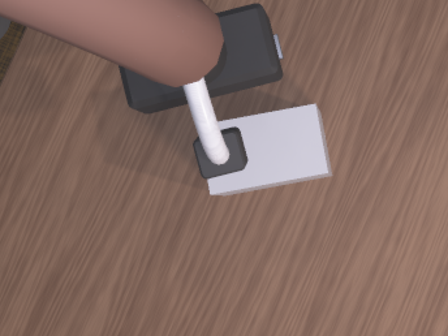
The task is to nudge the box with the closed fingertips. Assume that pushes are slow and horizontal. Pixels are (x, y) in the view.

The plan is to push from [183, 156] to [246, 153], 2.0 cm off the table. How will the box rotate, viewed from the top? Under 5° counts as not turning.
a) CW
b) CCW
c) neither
c
